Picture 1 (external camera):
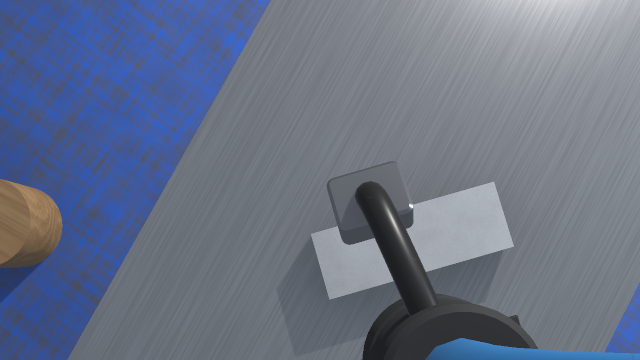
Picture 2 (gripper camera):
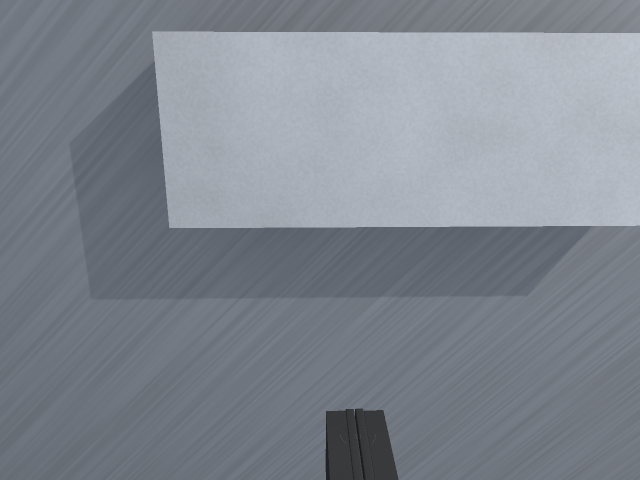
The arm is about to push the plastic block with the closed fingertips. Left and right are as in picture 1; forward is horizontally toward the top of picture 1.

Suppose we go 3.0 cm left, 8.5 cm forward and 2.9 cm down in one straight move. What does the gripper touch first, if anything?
The plastic block
